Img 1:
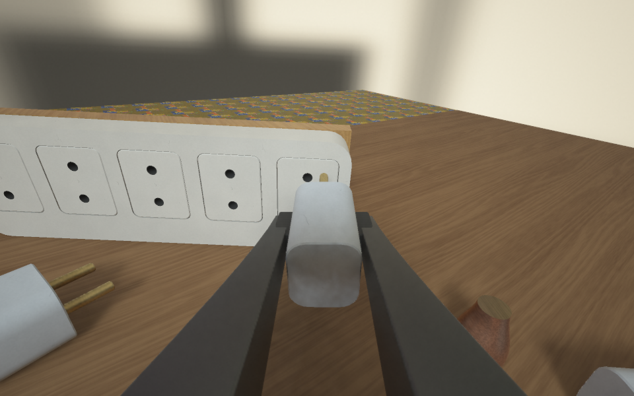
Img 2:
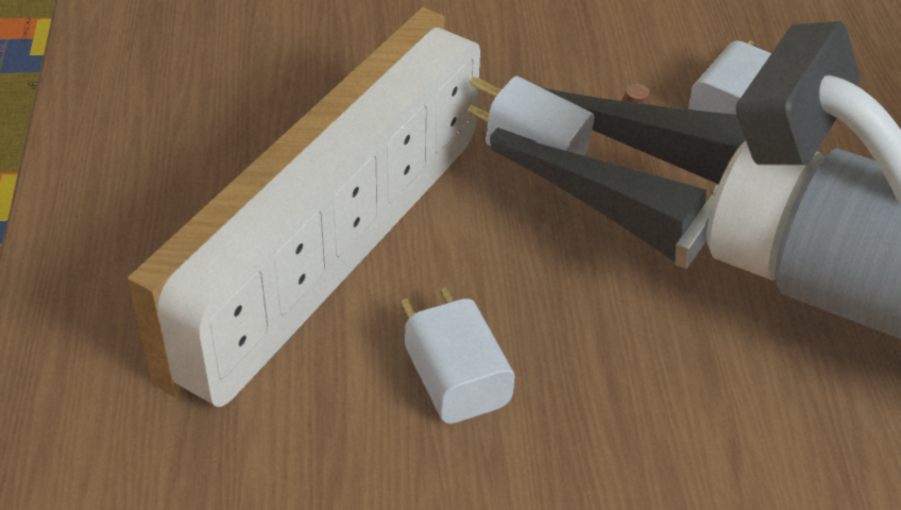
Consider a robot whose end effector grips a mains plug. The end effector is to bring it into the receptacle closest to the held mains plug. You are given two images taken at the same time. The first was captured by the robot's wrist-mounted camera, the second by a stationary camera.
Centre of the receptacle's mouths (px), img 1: (306, 193)
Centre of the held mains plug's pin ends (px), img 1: (323, 192)
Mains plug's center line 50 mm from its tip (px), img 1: (323, 258)
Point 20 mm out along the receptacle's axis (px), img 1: (305, 212)
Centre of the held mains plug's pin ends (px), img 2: (470, 94)
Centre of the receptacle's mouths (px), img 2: (454, 106)
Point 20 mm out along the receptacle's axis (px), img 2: (489, 122)
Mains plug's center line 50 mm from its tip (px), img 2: (559, 139)
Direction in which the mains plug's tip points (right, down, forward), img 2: [-0.84, -0.46, 0.29]
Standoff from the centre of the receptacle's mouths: 3.4 mm
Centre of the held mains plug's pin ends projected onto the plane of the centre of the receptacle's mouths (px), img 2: (464, 91)
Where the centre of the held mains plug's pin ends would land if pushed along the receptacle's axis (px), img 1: (323, 189)
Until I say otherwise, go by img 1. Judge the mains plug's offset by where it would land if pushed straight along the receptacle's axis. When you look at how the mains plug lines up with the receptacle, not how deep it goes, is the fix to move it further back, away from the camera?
Yes
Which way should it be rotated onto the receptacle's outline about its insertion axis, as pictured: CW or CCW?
CW
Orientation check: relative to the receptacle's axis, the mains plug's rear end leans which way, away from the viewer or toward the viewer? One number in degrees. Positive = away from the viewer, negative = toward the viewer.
4
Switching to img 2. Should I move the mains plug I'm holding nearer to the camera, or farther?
I should move it nearer.
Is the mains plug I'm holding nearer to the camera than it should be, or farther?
It's farther than it should be.
